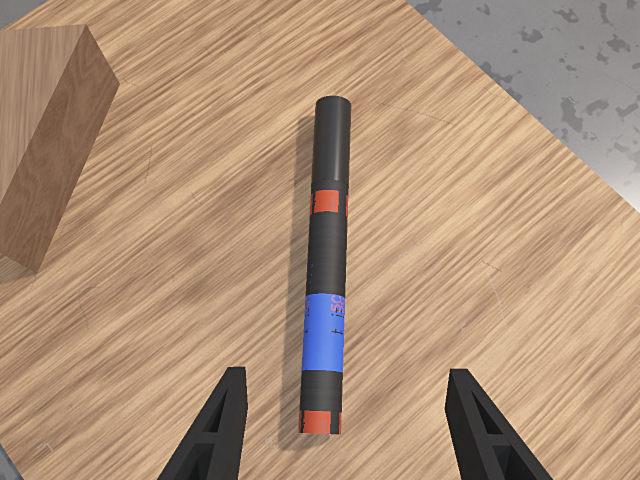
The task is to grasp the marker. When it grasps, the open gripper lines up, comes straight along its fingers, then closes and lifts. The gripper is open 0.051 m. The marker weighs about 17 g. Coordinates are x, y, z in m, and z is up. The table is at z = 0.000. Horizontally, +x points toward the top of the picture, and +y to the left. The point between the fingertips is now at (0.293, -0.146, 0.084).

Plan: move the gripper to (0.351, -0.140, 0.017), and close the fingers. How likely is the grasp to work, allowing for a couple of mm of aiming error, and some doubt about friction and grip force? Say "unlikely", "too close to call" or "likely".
too close to call
